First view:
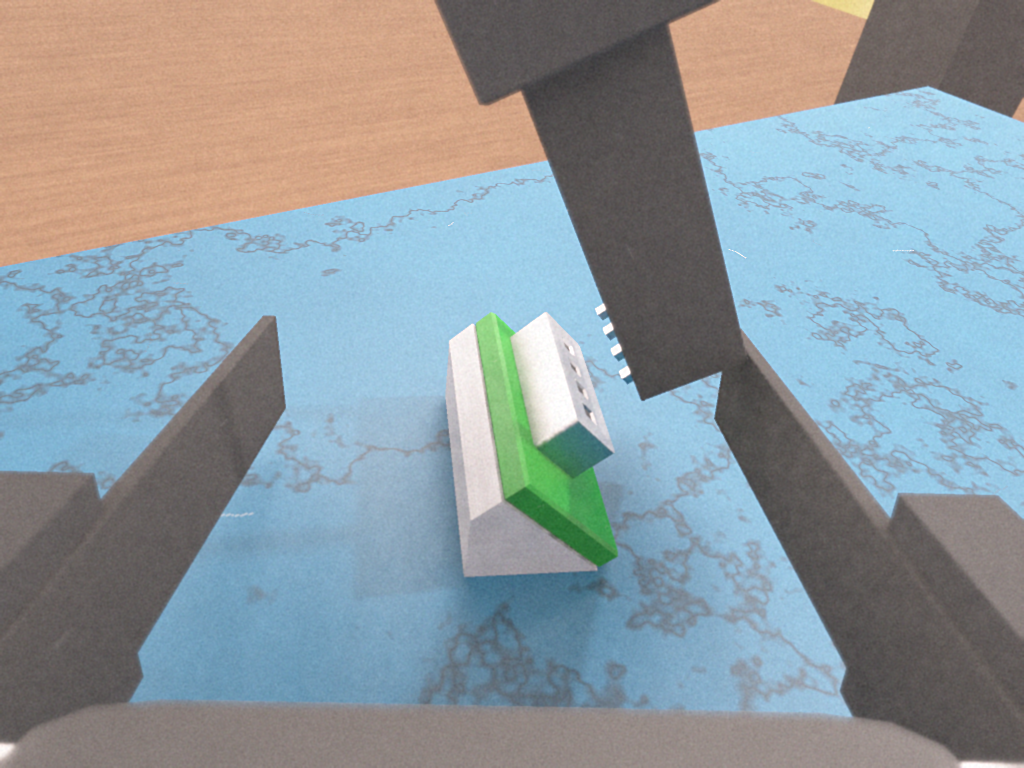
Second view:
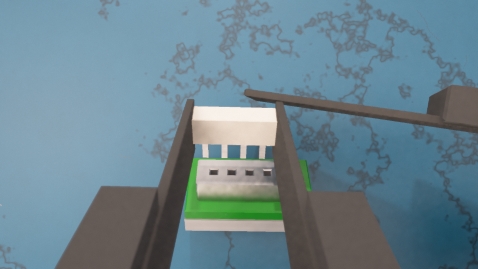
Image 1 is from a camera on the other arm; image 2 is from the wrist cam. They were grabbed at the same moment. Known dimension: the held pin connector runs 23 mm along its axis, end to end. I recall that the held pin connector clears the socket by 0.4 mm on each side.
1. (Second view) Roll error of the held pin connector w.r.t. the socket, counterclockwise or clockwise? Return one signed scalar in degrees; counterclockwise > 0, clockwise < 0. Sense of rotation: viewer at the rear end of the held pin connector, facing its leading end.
-1
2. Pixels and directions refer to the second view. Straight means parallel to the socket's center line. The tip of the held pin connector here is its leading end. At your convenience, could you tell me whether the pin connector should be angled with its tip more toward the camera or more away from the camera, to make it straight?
Away
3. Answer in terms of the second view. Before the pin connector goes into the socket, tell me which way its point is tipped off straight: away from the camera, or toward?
Toward
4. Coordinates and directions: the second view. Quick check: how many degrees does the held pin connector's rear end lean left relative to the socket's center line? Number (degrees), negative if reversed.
0
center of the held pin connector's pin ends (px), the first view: (610, 344)
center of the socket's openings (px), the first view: (578, 378)
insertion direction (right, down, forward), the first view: [-0.78, 0.54, 0.33]
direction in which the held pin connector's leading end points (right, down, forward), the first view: [-0.80, 0.52, 0.30]
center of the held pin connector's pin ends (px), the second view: (233, 156)
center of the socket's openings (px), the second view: (240, 172)
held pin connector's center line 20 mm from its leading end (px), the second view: (234, 119)
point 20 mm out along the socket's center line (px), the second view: (242, 139)
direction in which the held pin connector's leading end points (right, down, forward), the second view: [-0.02, 0.77, 0.63]
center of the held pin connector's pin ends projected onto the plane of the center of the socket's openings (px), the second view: (233, 172)
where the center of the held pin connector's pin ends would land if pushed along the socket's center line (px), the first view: (574, 368)
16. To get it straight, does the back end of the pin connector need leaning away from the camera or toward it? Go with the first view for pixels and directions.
Toward the camera
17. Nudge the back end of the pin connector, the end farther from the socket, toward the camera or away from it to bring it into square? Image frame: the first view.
Toward the camera
